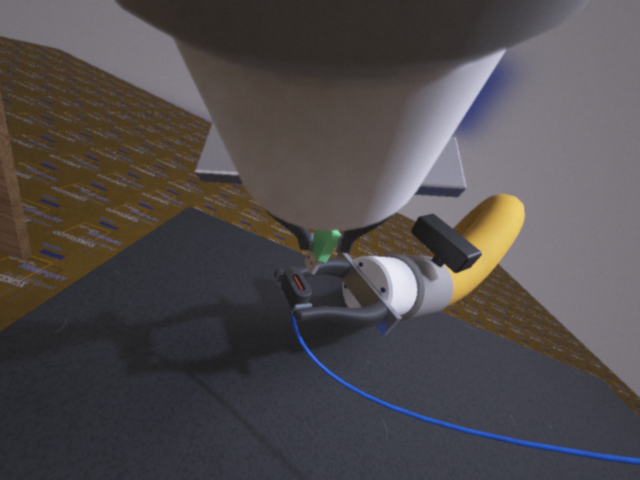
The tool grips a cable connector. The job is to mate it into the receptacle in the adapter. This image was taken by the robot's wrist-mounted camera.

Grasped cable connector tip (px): x=309, y=267
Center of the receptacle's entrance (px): x=298, y=281
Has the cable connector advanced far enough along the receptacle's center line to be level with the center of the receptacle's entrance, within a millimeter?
No
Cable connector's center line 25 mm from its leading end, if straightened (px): x=318, y=238
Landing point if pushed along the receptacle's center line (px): x=305, y=279
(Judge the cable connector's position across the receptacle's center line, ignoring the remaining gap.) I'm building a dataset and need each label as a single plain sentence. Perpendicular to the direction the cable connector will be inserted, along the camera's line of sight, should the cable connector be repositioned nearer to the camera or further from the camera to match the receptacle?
It should be repositioned nearer to the camera.
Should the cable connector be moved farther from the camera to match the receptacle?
No
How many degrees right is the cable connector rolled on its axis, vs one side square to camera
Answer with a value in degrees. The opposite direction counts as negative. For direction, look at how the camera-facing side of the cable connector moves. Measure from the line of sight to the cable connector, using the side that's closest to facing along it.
32
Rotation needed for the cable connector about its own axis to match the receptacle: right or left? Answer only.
Right
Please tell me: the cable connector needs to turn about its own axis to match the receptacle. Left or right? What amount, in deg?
Right, 13°
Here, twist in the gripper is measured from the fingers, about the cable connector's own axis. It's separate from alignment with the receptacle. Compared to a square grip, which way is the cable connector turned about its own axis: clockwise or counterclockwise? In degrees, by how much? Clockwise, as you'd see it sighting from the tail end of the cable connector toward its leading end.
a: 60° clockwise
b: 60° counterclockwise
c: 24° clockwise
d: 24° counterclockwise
d
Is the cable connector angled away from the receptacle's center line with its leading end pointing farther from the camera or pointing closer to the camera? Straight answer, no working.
Closer
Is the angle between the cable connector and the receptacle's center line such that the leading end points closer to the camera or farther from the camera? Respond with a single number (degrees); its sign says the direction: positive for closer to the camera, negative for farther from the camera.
13
